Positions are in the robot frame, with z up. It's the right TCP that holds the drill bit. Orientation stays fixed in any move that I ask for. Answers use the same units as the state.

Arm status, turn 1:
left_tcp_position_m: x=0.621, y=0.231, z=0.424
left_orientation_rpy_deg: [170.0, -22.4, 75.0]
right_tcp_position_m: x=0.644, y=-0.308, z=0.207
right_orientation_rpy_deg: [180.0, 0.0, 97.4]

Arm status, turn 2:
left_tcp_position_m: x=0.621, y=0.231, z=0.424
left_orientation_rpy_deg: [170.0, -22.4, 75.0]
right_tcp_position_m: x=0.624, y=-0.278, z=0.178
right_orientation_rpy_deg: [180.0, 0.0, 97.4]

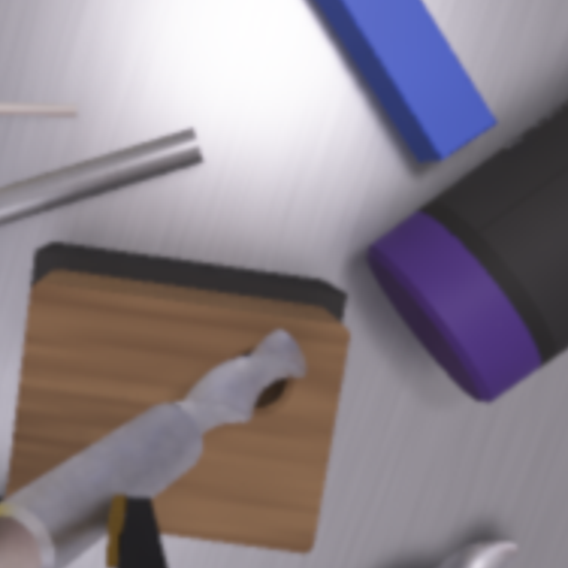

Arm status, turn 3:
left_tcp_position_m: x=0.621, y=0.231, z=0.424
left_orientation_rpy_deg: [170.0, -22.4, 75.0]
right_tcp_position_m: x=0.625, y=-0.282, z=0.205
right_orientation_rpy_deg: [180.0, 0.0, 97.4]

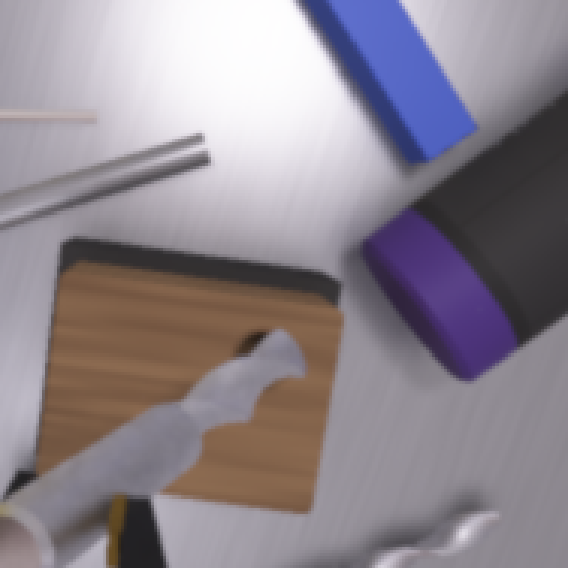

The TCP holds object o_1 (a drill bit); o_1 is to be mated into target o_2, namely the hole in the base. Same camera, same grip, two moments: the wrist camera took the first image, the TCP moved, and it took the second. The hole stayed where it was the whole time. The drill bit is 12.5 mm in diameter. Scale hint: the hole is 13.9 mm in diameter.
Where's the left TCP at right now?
x=0.621, y=0.231, z=0.424

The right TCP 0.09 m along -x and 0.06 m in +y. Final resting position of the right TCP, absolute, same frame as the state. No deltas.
x=0.535, y=-0.222, z=0.205

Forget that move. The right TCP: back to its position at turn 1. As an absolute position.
x=0.644, y=-0.308, z=0.207
